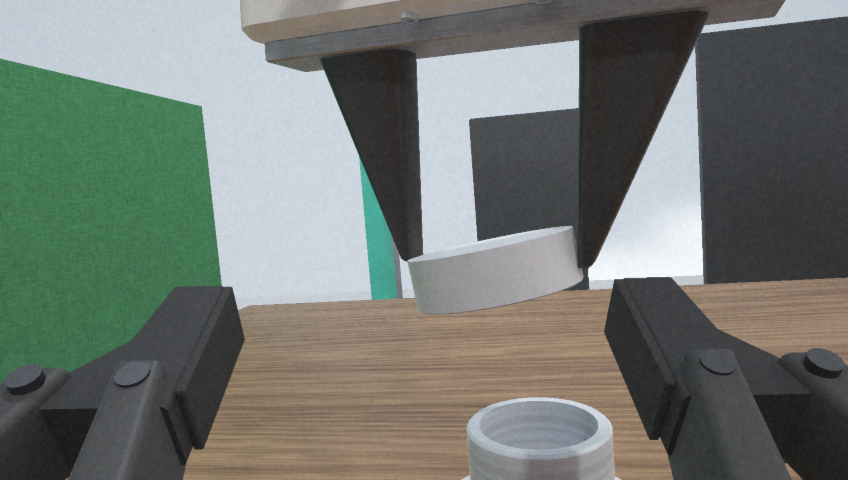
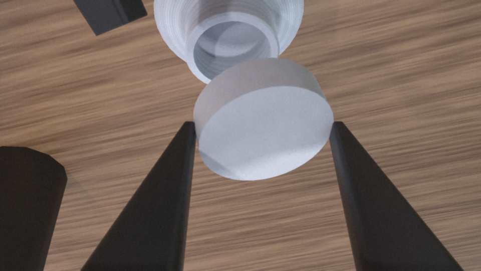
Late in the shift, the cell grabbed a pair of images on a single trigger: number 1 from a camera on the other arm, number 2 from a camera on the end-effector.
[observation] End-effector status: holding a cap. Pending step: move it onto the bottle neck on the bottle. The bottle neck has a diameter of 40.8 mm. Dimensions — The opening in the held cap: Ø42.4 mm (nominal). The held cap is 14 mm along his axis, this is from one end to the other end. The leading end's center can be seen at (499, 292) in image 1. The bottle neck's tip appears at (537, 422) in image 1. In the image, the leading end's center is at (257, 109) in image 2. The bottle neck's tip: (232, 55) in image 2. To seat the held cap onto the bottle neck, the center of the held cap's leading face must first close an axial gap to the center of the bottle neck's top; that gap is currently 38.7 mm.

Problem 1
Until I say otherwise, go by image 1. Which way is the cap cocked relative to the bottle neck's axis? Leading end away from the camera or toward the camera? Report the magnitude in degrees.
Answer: 2° toward

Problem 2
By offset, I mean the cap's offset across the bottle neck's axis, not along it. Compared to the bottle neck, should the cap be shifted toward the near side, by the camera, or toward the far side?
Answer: Toward the far side, 3 mm.

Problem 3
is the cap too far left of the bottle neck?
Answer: yes

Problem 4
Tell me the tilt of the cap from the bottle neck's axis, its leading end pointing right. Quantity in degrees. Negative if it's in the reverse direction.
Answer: 8

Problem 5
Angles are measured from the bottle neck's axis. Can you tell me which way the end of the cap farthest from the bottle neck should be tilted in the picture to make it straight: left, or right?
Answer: Right
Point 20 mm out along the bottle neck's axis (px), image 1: (533, 354)
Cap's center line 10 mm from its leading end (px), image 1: (491, 257)
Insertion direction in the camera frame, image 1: [0.08, 0.99, 0.09]
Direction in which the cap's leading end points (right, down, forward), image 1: [0.21, 0.98, 0.03]
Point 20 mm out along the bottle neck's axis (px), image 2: (234, 86)
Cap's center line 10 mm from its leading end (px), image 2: (264, 130)
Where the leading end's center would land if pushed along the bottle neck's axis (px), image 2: (249, 44)
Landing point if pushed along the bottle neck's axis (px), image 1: (508, 427)
